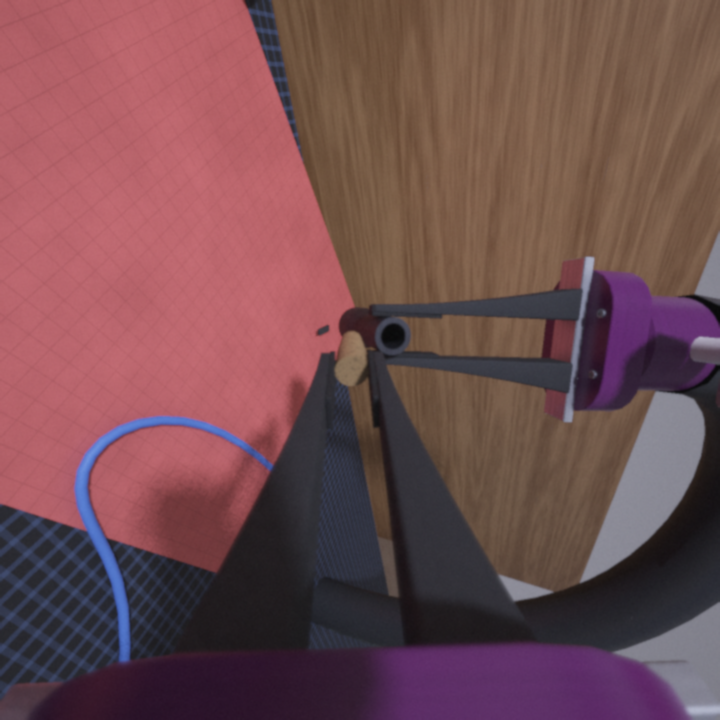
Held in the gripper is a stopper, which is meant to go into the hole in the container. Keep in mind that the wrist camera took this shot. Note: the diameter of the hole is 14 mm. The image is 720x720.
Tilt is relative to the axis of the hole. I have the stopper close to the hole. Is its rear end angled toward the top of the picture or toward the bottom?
Bottom
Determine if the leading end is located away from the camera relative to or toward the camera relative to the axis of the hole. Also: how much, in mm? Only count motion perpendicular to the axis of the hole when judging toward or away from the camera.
21.8 mm toward
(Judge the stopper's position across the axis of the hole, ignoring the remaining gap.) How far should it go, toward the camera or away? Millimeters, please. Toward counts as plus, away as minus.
-21.8 mm
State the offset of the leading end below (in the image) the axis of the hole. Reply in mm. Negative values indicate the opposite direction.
9.2
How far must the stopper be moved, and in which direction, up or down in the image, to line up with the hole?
9.2 mm up
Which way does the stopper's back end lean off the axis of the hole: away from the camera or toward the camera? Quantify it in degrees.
7° toward
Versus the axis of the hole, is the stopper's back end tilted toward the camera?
yes
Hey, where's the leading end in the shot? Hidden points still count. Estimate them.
x=351, y=340
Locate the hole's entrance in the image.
x=393, y=336
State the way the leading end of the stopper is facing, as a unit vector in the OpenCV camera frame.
[-0.03, -0.43, 0.90]
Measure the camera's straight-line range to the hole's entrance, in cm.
19.7 cm
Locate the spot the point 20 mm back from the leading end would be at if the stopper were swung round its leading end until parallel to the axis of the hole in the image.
x=362, y=345
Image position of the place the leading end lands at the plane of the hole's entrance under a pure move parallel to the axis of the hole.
x=349, y=339
